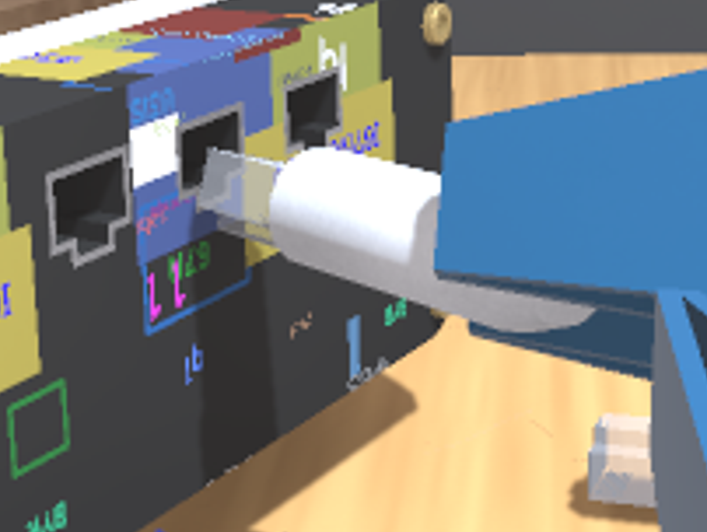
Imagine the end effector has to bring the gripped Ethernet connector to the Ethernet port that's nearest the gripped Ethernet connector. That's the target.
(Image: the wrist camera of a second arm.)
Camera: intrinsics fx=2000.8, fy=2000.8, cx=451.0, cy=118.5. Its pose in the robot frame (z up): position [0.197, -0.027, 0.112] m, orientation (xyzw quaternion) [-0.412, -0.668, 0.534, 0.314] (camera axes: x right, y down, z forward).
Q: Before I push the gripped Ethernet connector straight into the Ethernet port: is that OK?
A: No. Tilt the gripped Ethernet connector's back end 5.3 degrees up in the image and 21.1 degrees away from the camera, pivoting on its leading end. Turn it 19.2 degrees counterclockwise, as seen from its back end. Move the gripped Ethernet connector 3 mm up in the image and 1 mm towards the camera. Then push it straight in.

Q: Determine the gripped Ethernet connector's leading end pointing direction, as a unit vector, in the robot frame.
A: [-0.37, -0.93, -0.02]

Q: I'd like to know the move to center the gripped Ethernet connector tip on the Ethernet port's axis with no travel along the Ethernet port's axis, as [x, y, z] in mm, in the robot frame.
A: [-0.1, 0.0, 3.5]

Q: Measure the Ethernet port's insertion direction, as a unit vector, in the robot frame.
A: [0.00, -1.00, 0.00]
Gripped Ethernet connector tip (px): [243, 183]
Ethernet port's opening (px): [211, 150]
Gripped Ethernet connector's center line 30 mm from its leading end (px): [410, 232]
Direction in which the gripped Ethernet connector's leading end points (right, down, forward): [-0.65, -0.14, 0.74]
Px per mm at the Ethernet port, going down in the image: 8.7
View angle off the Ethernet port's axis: 56.2 degrees
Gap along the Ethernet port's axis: 4 mm
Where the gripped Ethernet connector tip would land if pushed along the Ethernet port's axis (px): [212, 179]
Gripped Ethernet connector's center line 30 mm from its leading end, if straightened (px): [477, 213]
